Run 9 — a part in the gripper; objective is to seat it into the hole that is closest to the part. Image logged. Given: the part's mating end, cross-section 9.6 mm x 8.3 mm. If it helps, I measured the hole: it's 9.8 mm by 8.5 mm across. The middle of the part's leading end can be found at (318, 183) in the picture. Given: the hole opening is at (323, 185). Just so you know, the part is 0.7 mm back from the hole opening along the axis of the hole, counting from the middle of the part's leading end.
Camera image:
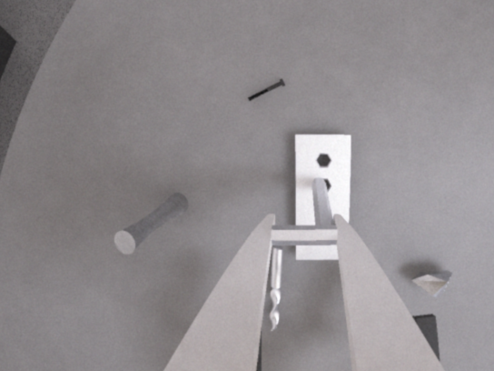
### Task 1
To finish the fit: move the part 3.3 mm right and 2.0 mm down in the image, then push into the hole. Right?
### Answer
Not yet. Swing the part's back end 8° up in the image, pivoting on its tip. Then make that move, and slide it straight in.
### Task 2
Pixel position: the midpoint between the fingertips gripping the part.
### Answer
(304, 217)
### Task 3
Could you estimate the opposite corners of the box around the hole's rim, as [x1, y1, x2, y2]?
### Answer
[316, 179, 330, 191]
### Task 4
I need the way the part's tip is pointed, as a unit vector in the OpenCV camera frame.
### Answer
[-0.01, -0.33, 0.94]
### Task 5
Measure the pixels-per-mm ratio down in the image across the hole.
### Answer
1.5
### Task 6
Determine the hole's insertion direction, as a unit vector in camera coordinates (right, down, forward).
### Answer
[0.00, -0.20, 0.98]
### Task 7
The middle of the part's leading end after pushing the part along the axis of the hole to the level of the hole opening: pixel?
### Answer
(318, 182)
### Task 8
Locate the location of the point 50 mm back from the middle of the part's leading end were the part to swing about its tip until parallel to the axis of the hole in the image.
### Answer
(322, 202)
